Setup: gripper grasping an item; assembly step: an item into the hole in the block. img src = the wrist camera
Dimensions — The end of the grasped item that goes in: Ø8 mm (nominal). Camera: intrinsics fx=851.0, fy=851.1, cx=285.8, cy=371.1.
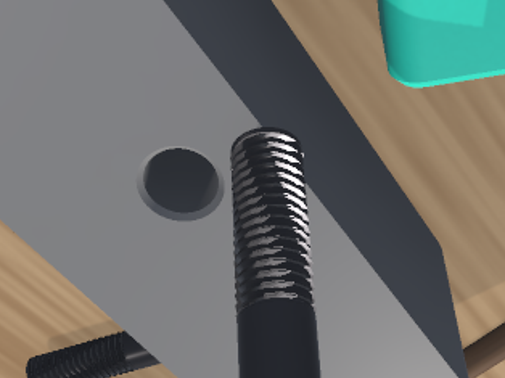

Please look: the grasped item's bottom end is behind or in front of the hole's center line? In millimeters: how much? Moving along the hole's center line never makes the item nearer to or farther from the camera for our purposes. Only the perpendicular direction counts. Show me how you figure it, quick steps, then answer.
Tip at (266, 149), hole at (180, 185)
Gap along the axis ≈ 3.6 mm
Pushed straight in, it lands at (266, 132)
Its miss has a component of 62.5 px toward the viewer
Scale that way ≈ 7.66 px/mm
Offset = 62.5 / 7.66 = 8.2 mm
Answer: in front, 8.2 mm
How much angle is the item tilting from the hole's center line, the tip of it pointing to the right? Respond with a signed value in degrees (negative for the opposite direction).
-6
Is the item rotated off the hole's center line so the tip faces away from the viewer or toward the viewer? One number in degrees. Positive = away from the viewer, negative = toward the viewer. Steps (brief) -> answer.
Tip at (266, 149)
20 mm back along its center line: (276, 312)
If it were straight, that would be at (262, 266)
The difference has a component of 51.6 px away from the viewer
At about 8.1 px/mm, that's 51.6 / 8.1 = 6.4 mm
Its rear end leans asin(6.4 / 20) = 19° that way, so its tip points toward the viewer
Answer: -19
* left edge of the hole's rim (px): (142, 180)
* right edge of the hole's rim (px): (218, 189)
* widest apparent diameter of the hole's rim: 77 px
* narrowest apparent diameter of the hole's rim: 63 px
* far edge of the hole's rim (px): (178, 216)
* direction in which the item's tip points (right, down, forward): [-0.06, -0.91, 0.42]
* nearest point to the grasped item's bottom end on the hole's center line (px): (177, 202)
